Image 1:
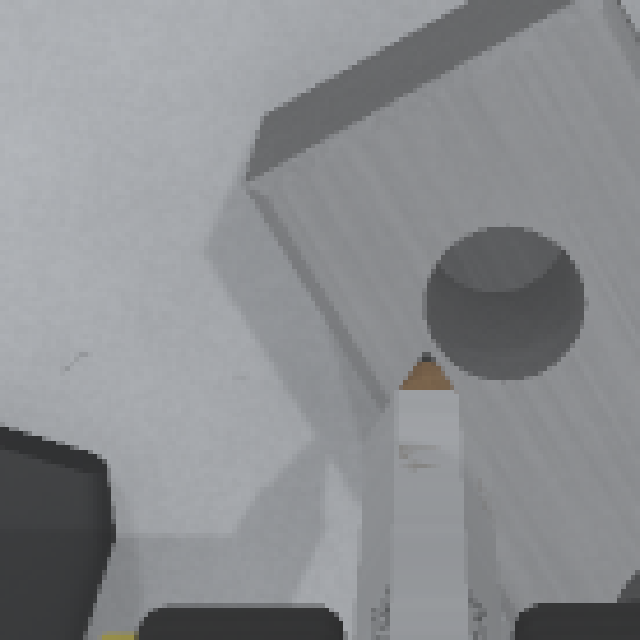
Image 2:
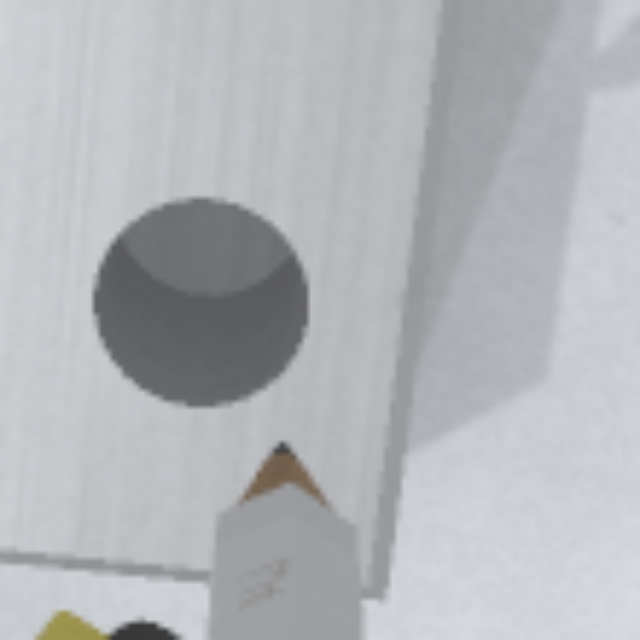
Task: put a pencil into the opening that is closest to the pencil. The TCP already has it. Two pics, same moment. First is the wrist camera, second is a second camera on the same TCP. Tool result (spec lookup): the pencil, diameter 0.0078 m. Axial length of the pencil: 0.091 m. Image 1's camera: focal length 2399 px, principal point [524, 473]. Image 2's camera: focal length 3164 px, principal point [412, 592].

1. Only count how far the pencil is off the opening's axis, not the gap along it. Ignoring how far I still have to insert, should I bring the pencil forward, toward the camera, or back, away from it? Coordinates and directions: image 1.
I should bring it back.

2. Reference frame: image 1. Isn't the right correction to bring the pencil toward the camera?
No

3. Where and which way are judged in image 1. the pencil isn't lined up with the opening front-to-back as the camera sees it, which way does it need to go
back, away from the camera

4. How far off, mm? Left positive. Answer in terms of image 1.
6.0 mm

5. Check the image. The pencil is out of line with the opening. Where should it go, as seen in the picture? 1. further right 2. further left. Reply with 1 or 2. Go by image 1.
1

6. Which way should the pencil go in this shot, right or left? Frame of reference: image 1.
It should go right.
